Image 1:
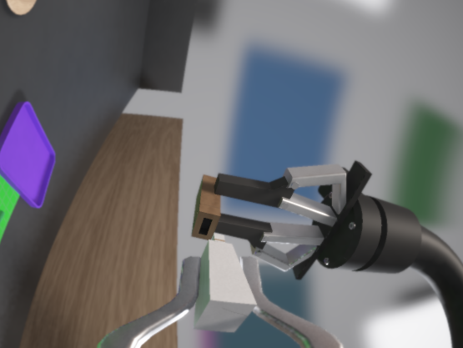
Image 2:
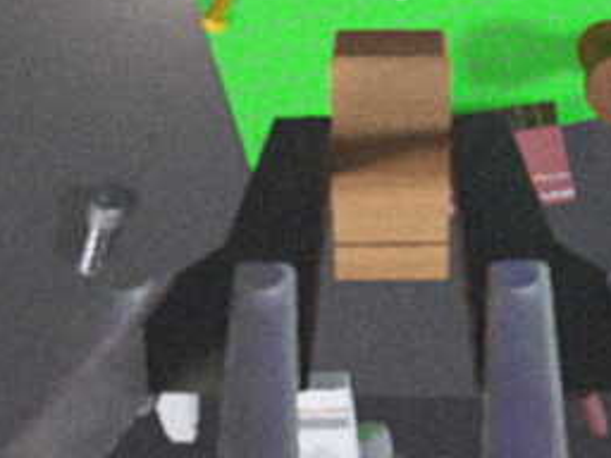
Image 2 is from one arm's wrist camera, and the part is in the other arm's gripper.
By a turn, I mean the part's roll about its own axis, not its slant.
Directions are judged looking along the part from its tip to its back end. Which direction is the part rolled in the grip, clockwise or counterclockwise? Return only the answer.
Counterclockwise
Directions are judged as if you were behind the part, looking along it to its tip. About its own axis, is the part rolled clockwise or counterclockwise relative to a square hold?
Clockwise
